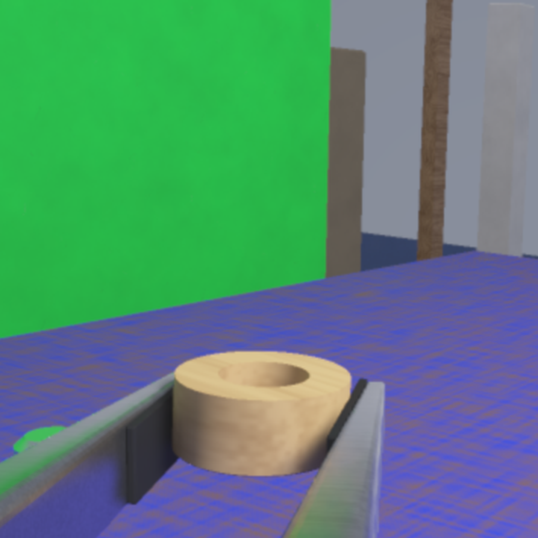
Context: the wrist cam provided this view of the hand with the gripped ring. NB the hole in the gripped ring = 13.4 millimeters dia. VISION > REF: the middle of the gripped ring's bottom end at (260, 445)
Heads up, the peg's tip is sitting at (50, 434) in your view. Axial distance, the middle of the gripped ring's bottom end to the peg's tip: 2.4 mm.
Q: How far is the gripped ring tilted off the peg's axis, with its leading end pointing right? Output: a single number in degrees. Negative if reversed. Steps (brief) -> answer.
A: Leading end at (260, 445)
10 mm back along its center line: (264, 382)
If it were straight, that would be at (261, 381)
The difference has a component of 2.4 px right
At about 6.82 px/mm, that's 2.4 / 6.82 = 0.4 mm
Its top leans asin(0.4 / 10) = 2° that way, so its leading end points left
=> -2
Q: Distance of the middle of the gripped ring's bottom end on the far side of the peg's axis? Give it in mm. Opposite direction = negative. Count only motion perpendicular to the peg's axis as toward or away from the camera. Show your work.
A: Leading end at (260, 445), peg at (50, 434)
Gap along the axis ≈ 2.4 mm
Pushed straight on, it lands at (260, 460)
Its miss has a component of 38.7 px closer to the camera
Scale that way ≈ 2.12 px/mm
Offset = 38.7 / 2.12 = 18.3 mm
=> -18.3
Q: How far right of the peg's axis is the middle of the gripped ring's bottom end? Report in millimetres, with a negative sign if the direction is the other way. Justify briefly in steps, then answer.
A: Leading end at (260, 445), peg at (50, 434)
Gap along the axis ≈ 2.4 mm
Pushed straight on, it lands at (260, 460)
Its miss has a component of 210.0 px right
Scale that way ≈ 6.83 px/mm
Offset = 210.0 / 6.83 = 30.7 mm
=> 30.7
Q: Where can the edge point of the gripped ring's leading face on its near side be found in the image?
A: (269, 477)
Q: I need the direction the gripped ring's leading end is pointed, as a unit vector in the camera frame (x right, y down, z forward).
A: [-0.09, 0.98, 0.17]
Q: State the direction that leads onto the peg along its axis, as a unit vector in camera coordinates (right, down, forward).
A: [-0.05, 0.99, 0.16]
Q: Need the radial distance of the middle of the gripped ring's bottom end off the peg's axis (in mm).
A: 35.8 mm
